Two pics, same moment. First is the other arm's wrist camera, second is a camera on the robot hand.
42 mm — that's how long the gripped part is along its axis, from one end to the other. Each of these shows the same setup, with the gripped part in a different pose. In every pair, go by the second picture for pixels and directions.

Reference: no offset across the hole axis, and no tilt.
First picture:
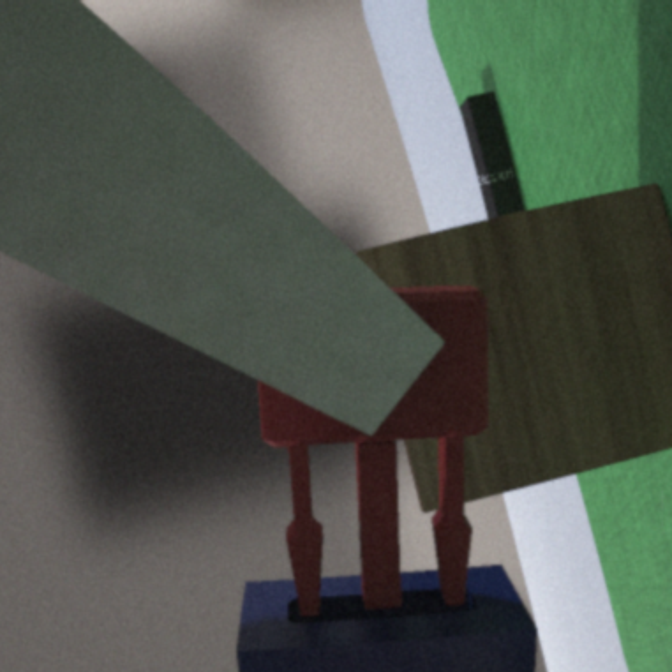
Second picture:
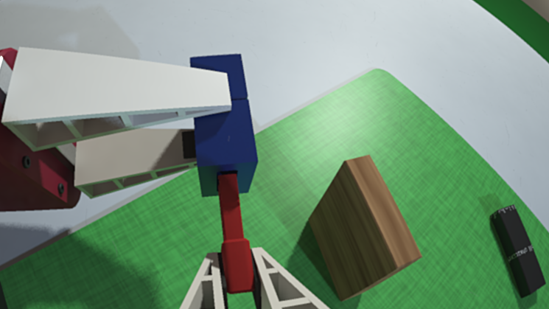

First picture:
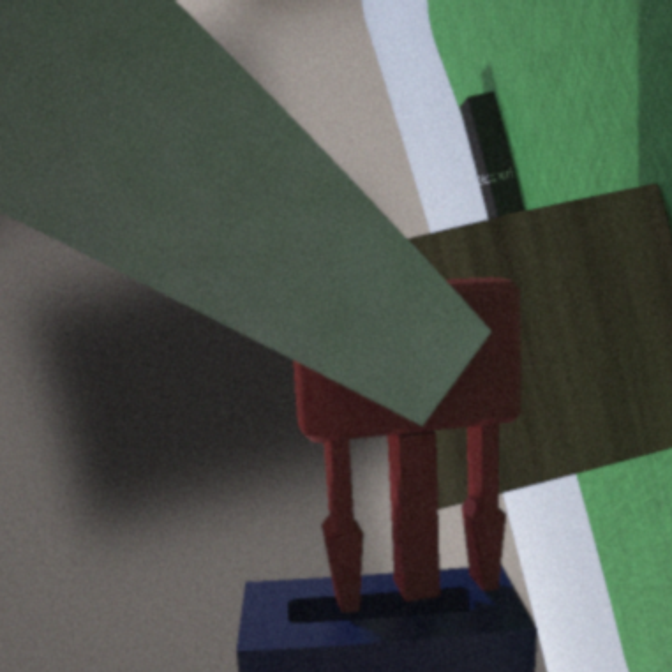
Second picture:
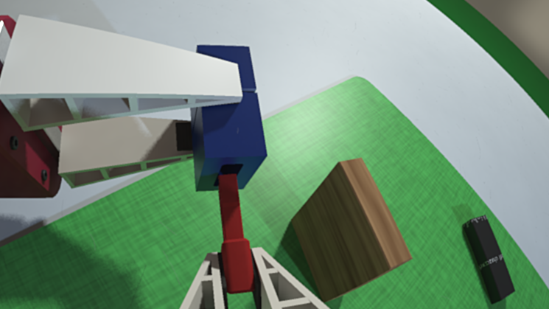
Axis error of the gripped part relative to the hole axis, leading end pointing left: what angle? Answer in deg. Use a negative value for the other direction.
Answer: 0
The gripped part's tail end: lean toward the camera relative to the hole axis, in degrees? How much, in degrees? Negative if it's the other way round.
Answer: 1
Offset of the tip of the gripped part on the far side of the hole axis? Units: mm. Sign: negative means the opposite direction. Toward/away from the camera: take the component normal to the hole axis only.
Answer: 5.0

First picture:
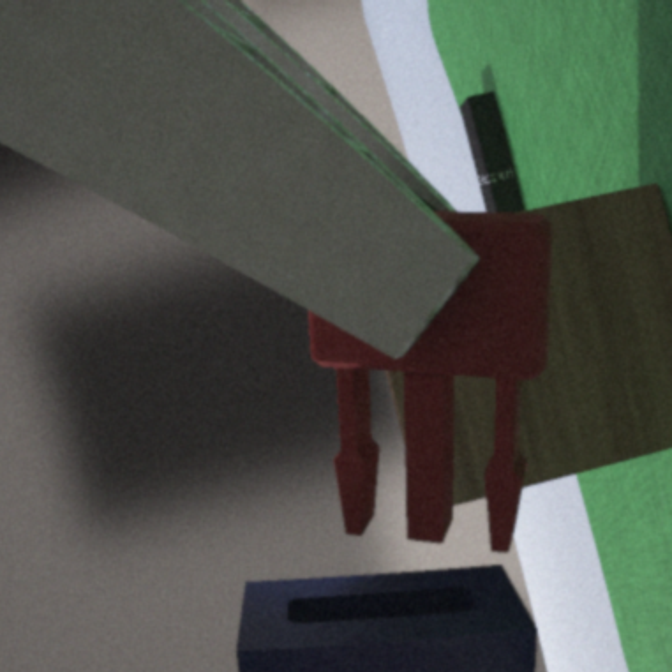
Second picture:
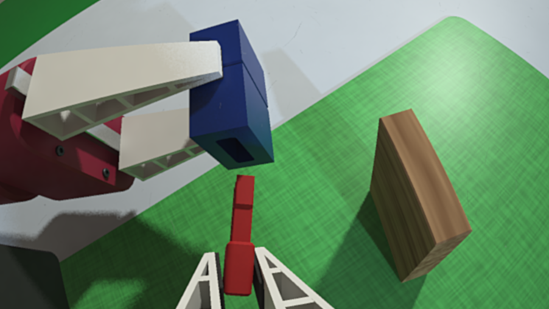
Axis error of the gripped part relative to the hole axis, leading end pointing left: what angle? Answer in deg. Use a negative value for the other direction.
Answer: -8
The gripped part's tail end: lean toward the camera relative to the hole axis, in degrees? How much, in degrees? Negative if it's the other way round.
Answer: -2
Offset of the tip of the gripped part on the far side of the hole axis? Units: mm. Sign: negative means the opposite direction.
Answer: 6.7

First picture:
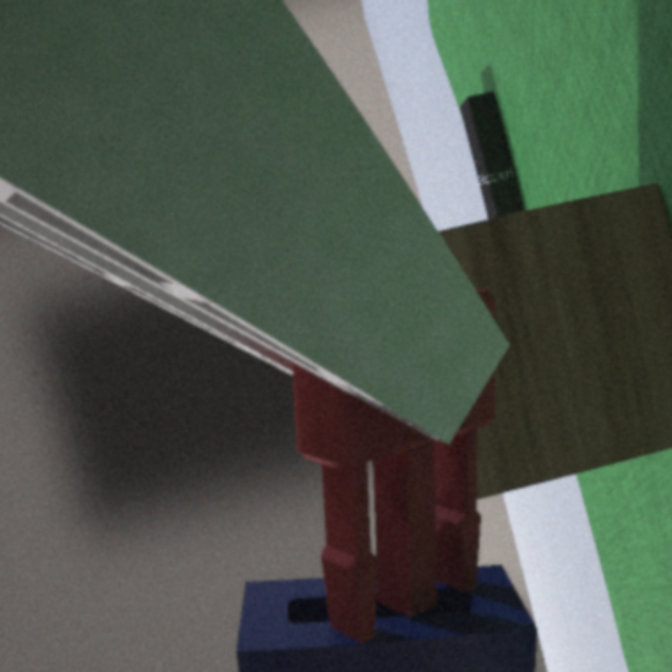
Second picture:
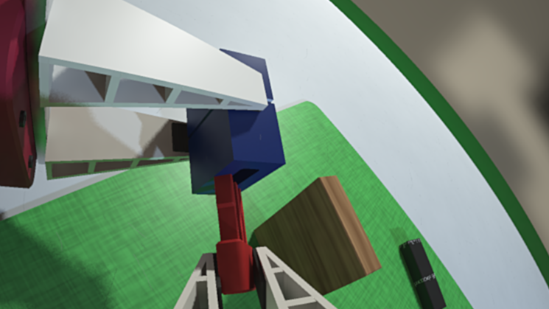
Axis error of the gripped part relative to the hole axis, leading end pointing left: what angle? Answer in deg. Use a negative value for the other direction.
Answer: 0
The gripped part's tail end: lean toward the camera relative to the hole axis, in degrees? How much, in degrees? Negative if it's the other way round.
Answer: 0
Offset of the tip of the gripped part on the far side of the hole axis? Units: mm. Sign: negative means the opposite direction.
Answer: 2.4

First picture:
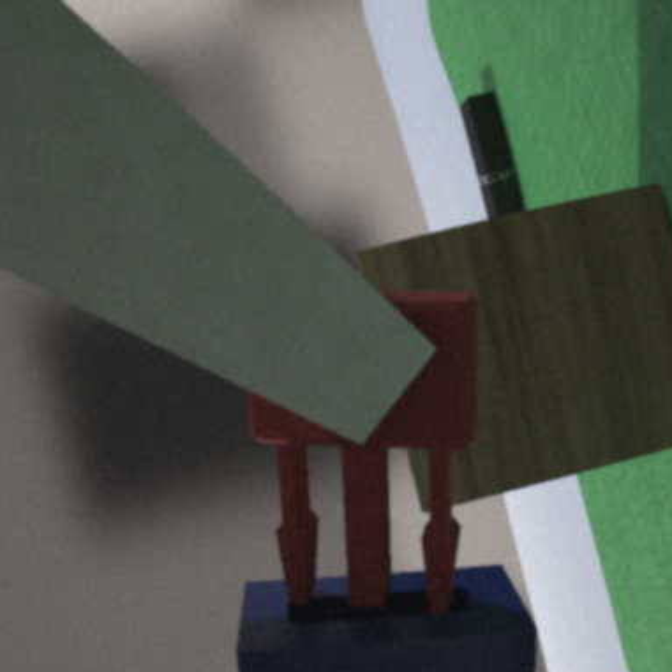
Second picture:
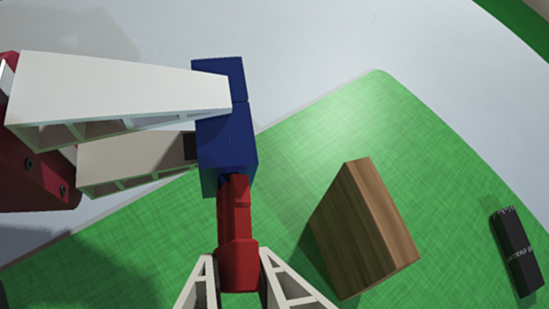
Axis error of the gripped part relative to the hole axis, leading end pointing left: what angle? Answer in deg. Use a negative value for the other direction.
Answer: -4
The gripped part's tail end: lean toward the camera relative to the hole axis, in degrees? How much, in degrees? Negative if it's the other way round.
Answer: 0
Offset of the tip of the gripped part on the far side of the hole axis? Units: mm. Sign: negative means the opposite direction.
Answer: -1.2

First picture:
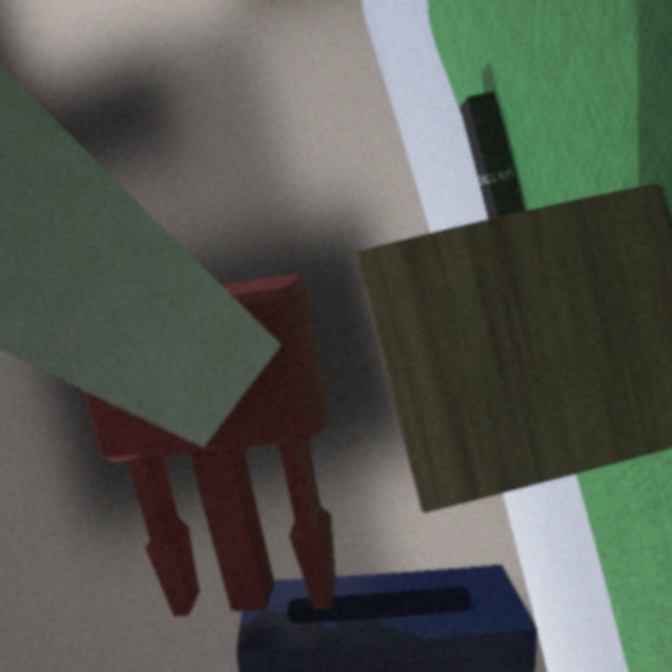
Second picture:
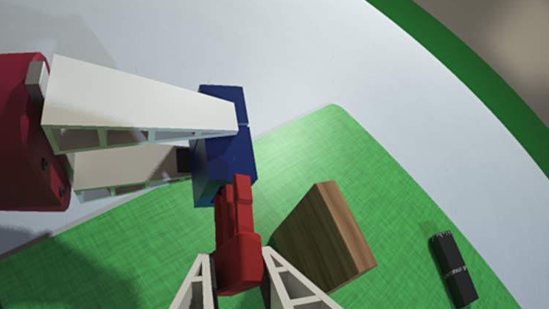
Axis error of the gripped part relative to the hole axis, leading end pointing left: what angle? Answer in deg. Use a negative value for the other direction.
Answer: -4
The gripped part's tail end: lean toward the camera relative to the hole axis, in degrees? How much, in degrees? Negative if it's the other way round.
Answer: 8
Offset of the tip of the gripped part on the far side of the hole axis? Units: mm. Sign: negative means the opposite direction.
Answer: -17.0
